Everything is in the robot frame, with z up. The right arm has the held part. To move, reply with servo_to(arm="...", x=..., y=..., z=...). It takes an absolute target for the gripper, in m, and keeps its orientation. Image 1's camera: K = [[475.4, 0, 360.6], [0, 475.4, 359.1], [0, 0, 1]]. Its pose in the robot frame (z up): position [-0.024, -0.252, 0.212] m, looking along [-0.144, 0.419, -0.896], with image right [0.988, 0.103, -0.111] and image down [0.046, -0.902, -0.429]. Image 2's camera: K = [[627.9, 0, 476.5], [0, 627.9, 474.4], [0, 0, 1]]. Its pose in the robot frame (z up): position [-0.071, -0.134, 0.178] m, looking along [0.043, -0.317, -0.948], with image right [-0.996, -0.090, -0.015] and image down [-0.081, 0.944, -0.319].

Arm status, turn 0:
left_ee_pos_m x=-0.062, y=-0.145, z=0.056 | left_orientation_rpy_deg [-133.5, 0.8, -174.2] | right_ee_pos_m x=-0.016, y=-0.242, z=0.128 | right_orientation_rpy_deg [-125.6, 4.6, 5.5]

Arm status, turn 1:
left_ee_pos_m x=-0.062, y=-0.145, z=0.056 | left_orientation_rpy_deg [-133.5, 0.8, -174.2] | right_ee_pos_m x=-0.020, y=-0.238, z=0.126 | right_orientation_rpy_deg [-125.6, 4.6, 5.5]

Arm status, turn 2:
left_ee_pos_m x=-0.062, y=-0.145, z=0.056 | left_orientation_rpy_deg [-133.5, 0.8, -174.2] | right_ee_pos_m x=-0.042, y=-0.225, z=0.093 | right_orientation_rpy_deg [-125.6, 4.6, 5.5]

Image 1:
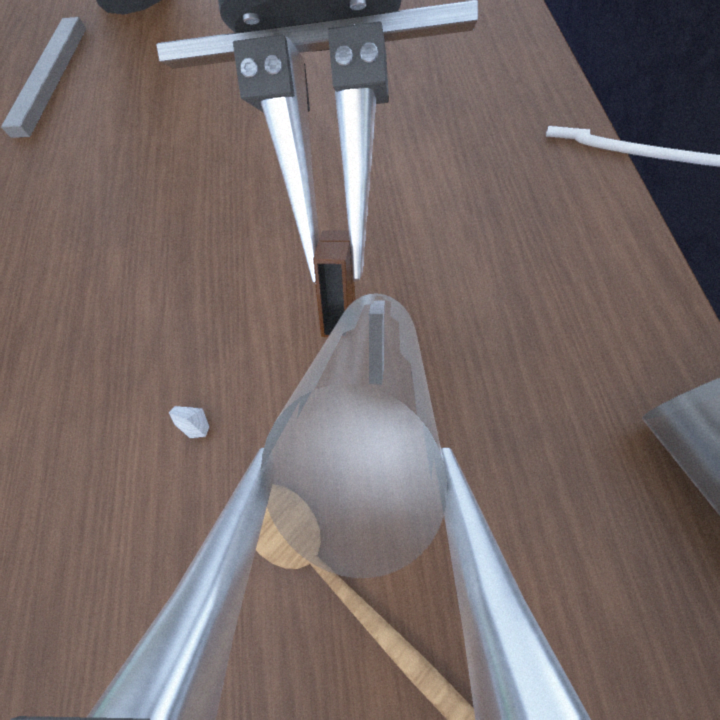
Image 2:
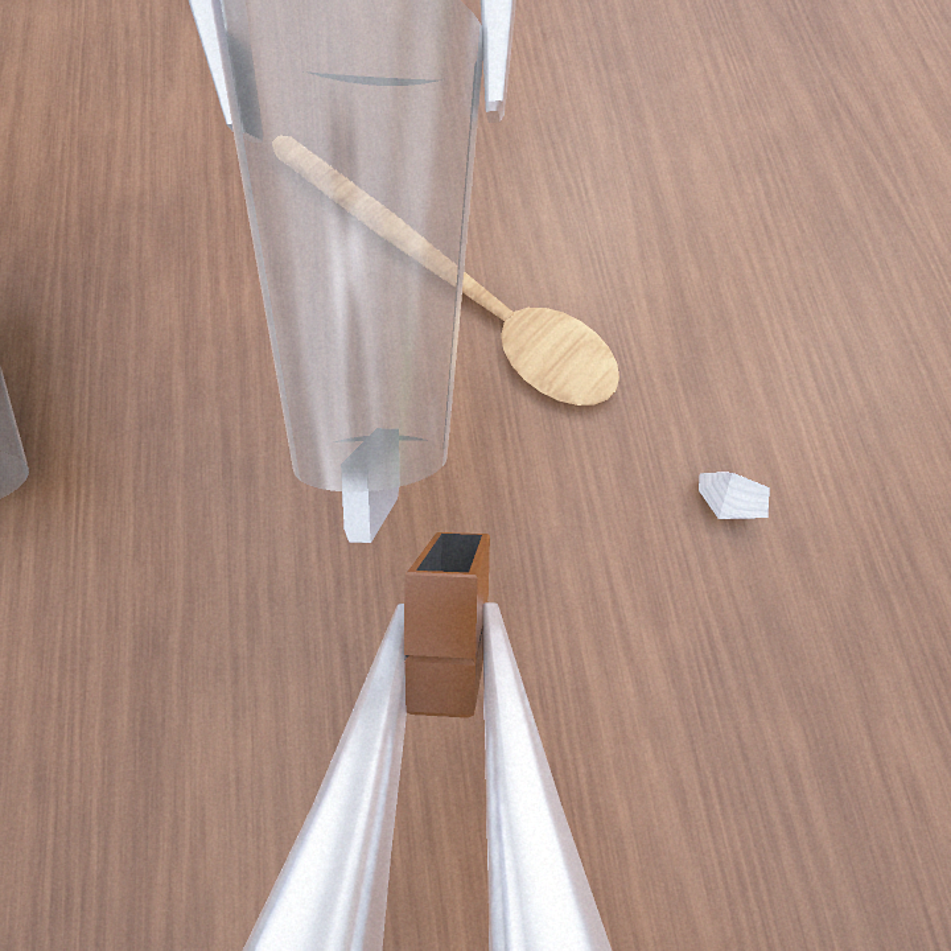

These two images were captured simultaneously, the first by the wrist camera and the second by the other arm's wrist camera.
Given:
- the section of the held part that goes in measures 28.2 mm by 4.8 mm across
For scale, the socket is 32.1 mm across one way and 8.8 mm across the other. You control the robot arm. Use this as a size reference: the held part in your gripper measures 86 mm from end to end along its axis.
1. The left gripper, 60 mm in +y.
servo_to(arm="left", x=-0.062, y=-0.085, z=0.056)
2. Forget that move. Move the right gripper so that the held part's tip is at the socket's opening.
servo_to(arm="right", x=-0.060, y=-0.218, z=0.102)
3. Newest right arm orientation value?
[-125.6, 4.6, 5.5]
